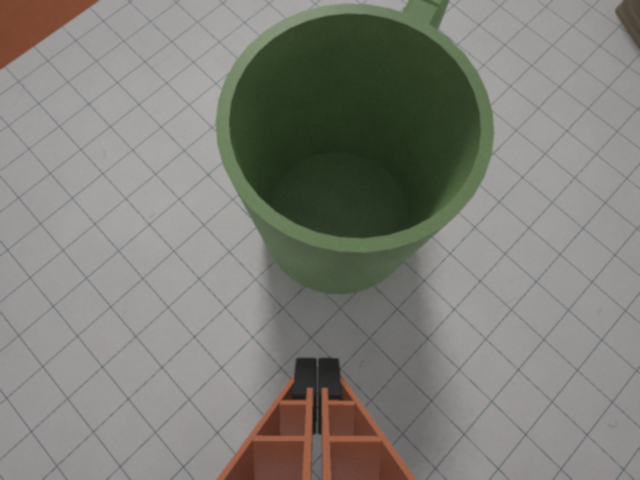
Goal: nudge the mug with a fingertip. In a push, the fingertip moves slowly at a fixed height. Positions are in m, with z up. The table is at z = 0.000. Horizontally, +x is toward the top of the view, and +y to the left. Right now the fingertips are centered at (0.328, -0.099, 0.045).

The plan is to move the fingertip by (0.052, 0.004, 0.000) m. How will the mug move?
It slides, and turns clockwise by about 10° (seen from above).
